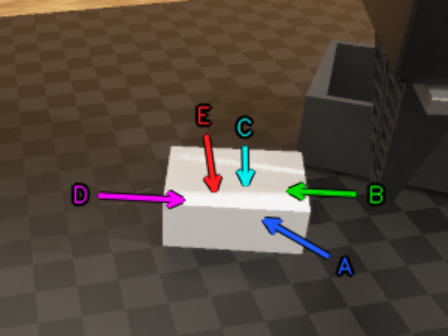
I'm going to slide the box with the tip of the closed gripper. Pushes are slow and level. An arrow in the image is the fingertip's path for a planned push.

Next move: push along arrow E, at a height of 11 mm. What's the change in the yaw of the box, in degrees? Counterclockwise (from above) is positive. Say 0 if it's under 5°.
12
